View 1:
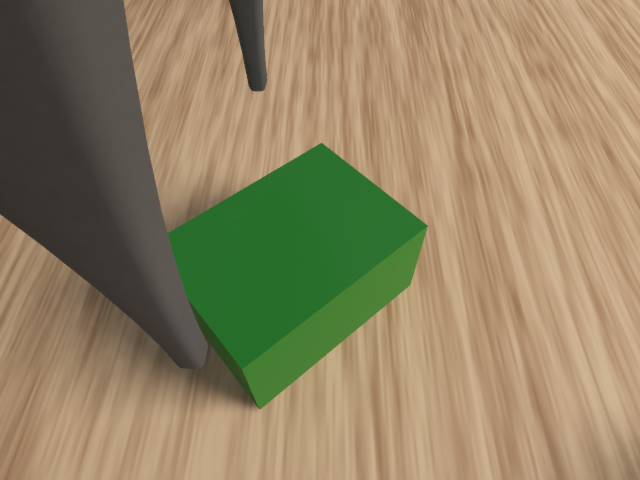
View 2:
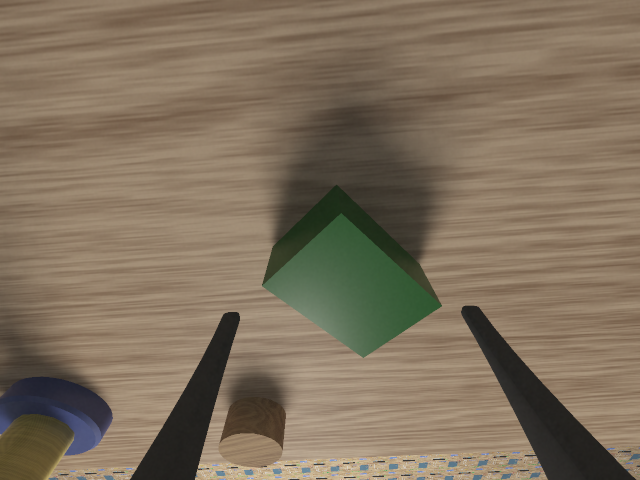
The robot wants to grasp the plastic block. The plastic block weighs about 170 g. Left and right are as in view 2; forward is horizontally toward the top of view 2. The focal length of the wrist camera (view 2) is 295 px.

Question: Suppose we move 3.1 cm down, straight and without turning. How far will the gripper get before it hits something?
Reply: All the way

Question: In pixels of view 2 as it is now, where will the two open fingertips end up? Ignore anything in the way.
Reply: (253, 274) and (436, 269)
